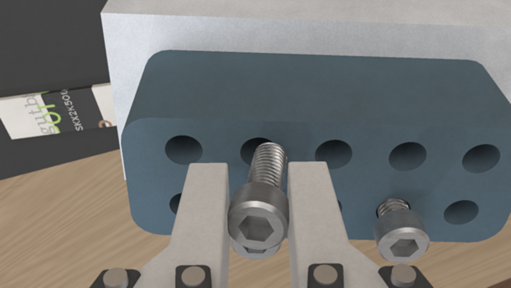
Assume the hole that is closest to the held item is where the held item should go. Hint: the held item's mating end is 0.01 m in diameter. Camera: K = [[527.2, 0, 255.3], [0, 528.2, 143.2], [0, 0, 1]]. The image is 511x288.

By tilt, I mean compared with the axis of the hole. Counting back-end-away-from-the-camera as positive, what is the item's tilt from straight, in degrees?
-4.9 degrees

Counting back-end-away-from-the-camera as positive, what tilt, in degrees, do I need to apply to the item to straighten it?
4.9 degrees

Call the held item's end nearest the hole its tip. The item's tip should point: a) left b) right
a

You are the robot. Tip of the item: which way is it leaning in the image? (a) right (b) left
a

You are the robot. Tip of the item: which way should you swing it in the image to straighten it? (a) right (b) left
b

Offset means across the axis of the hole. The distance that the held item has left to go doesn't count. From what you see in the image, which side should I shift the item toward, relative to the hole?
The left

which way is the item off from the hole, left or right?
right
